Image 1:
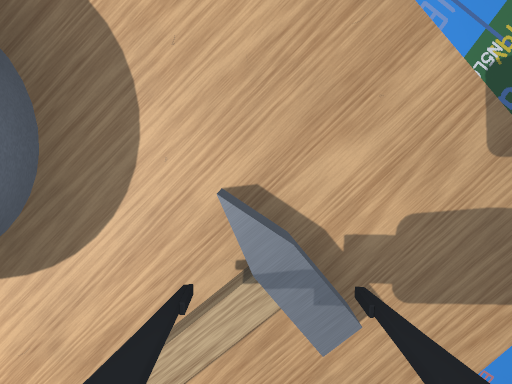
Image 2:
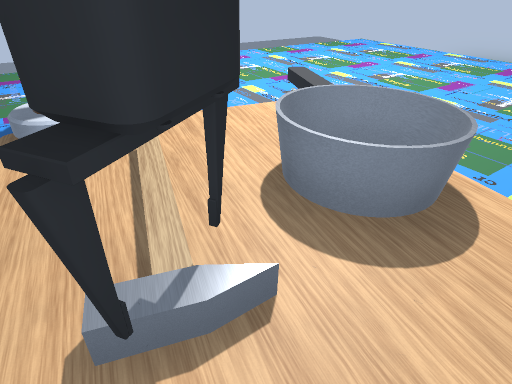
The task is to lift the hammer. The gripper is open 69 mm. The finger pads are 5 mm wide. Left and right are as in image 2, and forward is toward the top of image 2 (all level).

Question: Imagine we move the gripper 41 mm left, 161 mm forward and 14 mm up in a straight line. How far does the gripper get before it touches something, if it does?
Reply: All the way
